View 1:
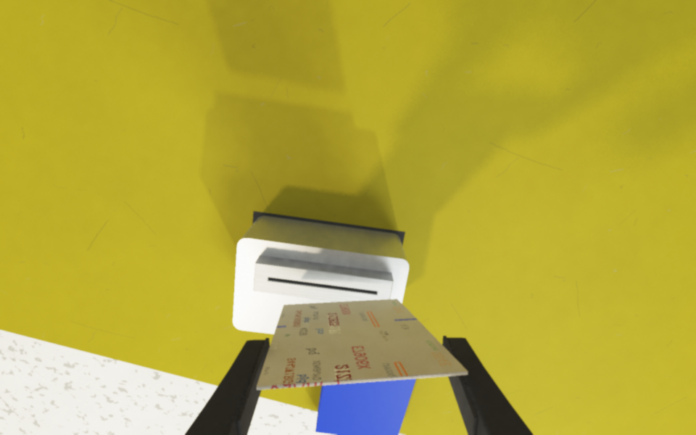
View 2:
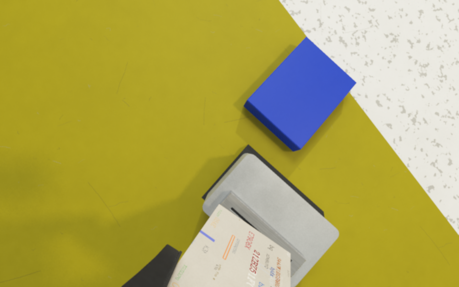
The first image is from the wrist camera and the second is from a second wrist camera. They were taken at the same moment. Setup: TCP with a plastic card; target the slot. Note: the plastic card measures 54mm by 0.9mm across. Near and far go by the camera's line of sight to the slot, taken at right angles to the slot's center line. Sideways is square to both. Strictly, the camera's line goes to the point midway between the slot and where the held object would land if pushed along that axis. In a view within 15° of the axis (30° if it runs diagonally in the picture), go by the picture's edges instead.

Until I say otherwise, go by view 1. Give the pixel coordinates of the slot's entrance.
[322, 286]
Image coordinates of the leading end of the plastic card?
[341, 302]
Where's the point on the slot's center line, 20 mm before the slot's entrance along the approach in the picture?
[319, 306]
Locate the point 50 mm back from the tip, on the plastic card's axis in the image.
[351, 335]
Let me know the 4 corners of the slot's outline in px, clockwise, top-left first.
[269, 277], [376, 291], [375, 294], [269, 280]
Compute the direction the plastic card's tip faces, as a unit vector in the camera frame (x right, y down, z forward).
[-0.10, -0.02, 0.99]
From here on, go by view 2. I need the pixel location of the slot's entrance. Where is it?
[261, 235]
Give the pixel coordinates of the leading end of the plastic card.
[253, 228]
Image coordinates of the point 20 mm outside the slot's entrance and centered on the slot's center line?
[265, 246]
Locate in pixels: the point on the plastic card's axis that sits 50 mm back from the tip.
[238, 282]
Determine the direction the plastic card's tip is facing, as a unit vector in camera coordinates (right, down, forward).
[0.22, -0.17, 0.96]
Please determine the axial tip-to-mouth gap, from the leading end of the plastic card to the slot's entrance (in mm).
10.8 mm
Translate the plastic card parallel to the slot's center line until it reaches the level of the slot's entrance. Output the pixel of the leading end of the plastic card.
[252, 223]
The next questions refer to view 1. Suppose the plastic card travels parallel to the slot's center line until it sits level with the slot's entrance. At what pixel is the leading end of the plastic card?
[341, 291]
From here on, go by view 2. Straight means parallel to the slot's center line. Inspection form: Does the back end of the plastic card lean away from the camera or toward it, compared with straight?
The back end leans 5° away from the camera.
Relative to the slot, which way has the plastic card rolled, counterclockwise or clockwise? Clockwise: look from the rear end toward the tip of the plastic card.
Counterclockwise
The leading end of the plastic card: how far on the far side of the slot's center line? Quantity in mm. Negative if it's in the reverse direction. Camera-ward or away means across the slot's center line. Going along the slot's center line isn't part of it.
-9.4
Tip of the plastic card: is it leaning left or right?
Right.
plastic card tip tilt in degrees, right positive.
17
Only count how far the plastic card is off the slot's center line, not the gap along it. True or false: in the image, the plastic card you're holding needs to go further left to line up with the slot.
False
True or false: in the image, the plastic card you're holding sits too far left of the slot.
True
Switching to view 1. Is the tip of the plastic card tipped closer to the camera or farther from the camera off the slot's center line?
Farther
